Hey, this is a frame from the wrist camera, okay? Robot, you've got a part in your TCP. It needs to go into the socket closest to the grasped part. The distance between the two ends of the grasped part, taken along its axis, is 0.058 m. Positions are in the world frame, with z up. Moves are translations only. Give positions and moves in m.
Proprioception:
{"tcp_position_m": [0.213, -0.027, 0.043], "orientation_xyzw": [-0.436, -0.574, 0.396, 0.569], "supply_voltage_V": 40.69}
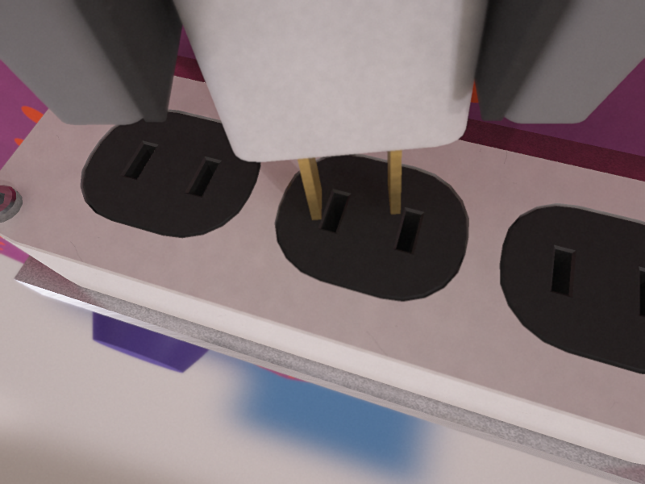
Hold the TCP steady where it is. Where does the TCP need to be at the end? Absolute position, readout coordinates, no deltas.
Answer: [0.213, -0.027, 0.043]
